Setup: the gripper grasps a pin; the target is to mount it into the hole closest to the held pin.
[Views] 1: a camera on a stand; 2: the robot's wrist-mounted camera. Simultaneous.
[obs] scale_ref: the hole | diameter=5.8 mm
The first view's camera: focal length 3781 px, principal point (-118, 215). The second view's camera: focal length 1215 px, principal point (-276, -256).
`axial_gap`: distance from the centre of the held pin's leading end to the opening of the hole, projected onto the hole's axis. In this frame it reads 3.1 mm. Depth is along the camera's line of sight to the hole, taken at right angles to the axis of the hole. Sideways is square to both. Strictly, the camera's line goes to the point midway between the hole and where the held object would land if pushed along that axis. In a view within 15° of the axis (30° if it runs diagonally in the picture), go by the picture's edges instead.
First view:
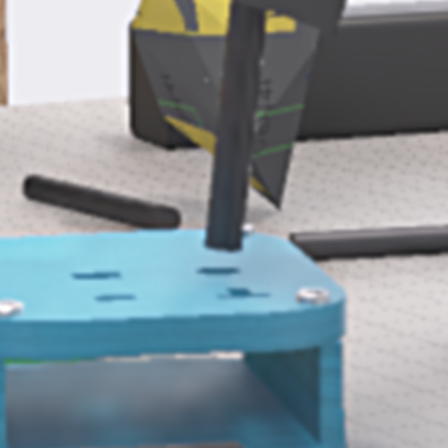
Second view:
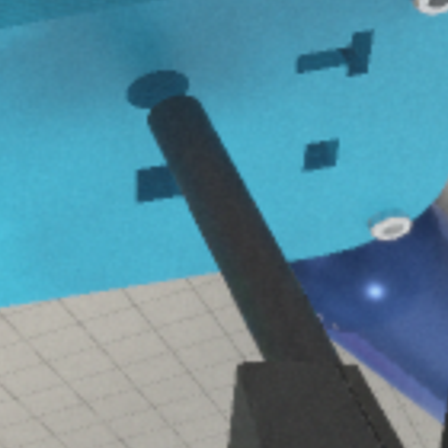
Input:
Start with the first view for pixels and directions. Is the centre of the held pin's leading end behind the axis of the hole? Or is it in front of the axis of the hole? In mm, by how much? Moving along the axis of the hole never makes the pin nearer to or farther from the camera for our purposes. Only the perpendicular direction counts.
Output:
0.4 mm in front
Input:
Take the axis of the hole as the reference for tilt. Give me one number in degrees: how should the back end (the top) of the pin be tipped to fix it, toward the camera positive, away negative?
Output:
-3°
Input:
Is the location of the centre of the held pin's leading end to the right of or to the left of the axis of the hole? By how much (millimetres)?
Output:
0.6 mm right
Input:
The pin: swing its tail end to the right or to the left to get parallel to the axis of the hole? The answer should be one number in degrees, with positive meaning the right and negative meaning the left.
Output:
-6
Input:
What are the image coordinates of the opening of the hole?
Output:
(218, 270)
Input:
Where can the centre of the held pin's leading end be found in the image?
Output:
(223, 247)
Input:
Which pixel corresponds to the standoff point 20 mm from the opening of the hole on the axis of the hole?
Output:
(217, 117)
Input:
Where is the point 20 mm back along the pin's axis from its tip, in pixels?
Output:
(239, 95)
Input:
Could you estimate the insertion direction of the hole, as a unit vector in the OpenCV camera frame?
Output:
[0.02, 0.99, 0.16]
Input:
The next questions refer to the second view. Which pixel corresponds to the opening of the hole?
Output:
(157, 89)
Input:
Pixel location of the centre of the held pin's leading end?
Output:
(174, 114)
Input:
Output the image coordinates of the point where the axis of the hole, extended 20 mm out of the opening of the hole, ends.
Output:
(242, 305)
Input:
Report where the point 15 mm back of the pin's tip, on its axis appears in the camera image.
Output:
(252, 264)
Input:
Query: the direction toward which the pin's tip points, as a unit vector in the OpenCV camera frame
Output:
[-0.09, -0.52, 0.85]
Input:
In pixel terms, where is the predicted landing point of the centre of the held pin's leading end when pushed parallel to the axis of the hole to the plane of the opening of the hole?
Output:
(162, 85)
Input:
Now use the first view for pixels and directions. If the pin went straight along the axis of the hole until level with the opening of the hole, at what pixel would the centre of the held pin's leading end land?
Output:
(223, 271)
